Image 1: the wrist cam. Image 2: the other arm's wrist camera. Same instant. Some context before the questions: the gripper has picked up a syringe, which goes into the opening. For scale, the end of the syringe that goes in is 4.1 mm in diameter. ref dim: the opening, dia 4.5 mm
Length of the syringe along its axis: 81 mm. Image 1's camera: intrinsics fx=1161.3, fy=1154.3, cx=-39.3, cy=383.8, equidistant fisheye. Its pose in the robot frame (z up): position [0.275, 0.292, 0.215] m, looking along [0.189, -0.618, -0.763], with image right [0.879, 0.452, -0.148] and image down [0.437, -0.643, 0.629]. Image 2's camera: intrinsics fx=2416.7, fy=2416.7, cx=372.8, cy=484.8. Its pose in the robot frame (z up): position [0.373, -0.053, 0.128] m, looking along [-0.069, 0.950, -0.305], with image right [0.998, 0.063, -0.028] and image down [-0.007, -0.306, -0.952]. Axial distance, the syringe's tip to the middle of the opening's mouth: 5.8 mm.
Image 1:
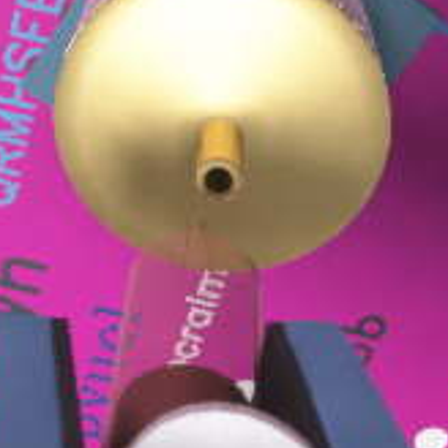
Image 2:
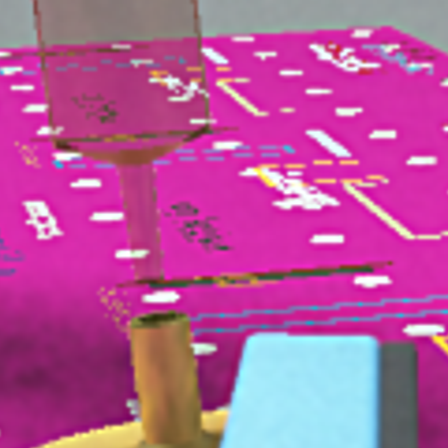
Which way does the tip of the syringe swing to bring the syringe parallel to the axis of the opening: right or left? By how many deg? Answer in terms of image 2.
1° right
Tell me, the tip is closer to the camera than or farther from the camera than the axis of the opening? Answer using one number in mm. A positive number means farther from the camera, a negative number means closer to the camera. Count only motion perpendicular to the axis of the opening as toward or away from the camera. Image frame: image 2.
-6.1
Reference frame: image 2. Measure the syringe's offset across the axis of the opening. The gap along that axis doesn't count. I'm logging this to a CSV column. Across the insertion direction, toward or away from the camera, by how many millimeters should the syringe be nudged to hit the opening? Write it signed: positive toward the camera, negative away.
-6.1
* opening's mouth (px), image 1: (218, 180)
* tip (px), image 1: (198, 229)
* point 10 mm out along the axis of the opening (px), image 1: (216, 211)
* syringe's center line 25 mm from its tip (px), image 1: (191, 321)
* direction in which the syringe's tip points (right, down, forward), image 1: [0.20, -0.59, 0.78]
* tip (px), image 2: (149, 280)
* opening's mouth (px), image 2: (157, 317)
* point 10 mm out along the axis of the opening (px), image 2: (146, 235)
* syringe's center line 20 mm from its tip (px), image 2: (128, 108)
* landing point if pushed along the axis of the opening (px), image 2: (156, 329)
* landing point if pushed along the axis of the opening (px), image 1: (200, 211)
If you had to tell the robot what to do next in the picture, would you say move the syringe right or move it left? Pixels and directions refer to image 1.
I'd say move it right.
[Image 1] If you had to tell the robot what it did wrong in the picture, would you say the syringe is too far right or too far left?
I'd say it's too far left.
